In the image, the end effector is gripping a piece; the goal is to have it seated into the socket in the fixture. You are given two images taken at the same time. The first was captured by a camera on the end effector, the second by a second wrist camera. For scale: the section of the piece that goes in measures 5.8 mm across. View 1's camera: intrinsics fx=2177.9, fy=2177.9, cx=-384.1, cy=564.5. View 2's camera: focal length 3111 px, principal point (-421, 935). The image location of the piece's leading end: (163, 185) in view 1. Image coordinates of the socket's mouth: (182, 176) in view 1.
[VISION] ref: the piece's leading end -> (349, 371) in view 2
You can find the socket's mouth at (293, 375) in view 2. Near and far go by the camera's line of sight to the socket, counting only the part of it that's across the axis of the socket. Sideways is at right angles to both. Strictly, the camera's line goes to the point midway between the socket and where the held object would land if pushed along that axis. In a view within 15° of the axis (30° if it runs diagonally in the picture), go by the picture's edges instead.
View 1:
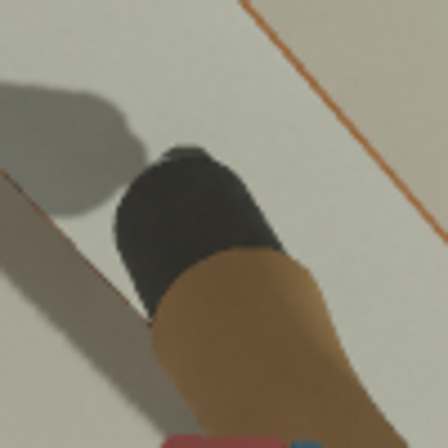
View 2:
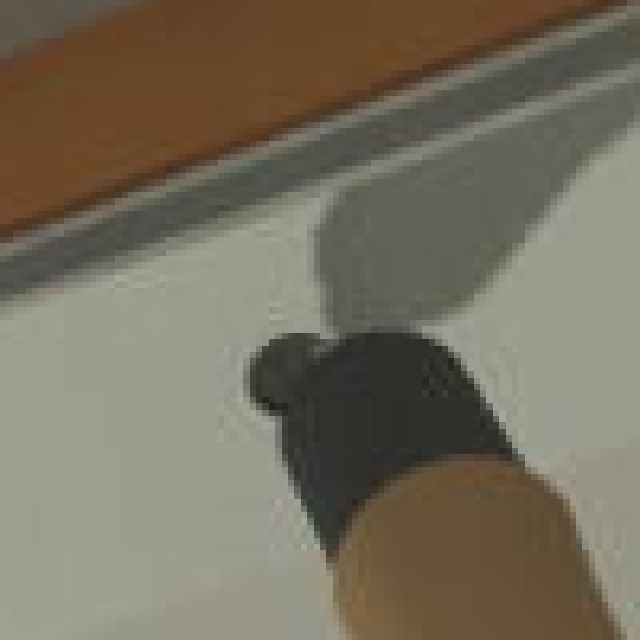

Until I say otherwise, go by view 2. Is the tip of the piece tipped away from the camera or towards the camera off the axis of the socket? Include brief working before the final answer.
Tip at (349, 371)
30 mm back along its center line: (454, 568)
If it were straight, that would be at (456, 599)
The difference has a component of 28.5 px towards the camera
At about 14.14 px/mm, that's 28.5 / 14.14 = 2.0 mm
Its rear end leans asin(2.0 / 30) = 4° that way, so its tip points away from the camera
Answer: away
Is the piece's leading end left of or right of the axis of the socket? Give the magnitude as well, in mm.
right, 3.4 mm
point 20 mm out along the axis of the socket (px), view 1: (244, 253)
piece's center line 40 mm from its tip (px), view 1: (267, 380)
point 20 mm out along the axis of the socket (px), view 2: (355, 516)
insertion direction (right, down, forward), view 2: [-0.01, -0.59, 0.80]
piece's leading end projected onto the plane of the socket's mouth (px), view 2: (333, 337)
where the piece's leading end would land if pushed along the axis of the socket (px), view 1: (148, 166)
